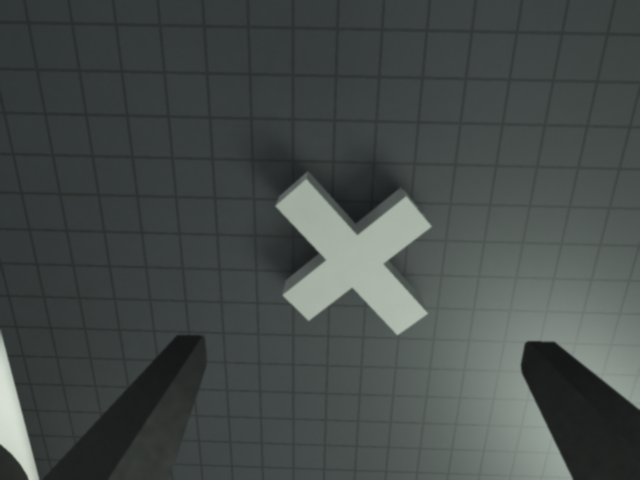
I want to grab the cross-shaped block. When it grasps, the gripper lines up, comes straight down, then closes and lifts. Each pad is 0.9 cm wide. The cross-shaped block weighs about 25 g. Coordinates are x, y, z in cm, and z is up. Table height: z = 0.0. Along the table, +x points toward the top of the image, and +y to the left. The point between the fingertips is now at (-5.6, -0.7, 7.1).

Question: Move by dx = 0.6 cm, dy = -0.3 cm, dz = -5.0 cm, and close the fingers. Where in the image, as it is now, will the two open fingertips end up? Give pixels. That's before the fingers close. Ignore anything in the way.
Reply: (246, 259) and (483, 263)

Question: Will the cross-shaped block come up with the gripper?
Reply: No.
